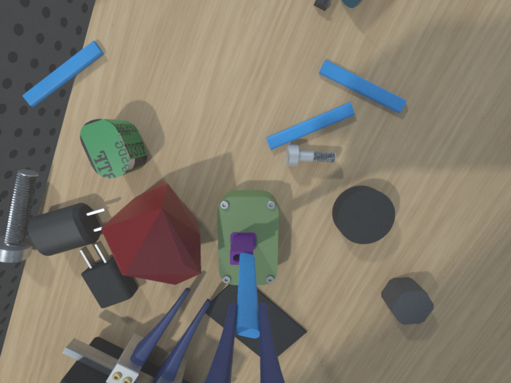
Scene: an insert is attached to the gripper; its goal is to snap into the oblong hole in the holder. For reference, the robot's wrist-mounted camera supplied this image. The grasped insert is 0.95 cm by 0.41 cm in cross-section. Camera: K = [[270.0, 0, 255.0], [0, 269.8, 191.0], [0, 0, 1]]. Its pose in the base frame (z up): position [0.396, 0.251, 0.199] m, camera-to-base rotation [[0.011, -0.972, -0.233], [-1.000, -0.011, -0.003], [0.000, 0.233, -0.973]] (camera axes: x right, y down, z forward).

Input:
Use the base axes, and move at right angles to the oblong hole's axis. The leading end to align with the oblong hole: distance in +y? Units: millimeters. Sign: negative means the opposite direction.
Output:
+3
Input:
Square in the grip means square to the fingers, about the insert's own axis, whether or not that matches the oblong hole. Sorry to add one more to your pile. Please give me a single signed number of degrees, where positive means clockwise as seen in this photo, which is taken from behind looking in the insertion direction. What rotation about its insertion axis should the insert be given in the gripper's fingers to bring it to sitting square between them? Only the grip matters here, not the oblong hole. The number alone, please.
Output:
-16.1
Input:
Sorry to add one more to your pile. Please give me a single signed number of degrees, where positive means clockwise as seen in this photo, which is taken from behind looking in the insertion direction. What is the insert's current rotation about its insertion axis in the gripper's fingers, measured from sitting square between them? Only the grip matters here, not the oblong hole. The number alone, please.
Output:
16.1
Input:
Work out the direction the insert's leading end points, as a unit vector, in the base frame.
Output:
[0.00, 0.03, -1.00]
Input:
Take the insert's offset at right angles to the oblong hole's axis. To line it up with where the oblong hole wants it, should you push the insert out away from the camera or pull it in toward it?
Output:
Push out
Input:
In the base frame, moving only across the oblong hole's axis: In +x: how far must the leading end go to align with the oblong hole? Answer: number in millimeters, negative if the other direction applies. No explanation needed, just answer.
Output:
-1
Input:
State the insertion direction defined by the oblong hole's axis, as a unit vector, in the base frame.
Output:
[0.00, 0.00, -1.00]
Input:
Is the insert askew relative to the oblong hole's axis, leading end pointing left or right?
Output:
left
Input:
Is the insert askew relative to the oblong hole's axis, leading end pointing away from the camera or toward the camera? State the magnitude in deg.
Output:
0.3° away
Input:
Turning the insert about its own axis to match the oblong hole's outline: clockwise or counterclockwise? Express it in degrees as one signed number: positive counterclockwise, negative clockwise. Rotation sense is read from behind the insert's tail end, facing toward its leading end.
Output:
+16.1
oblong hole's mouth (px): [241, 258]
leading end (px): [247, 256]
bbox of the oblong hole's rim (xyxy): [233, 254, 250, 262]
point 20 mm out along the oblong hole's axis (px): [239, 275]
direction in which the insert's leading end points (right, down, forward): [-0.03, -0.23, 0.97]
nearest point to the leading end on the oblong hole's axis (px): [241, 258]
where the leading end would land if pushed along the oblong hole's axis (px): [247, 256]
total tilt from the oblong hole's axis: 2.0°
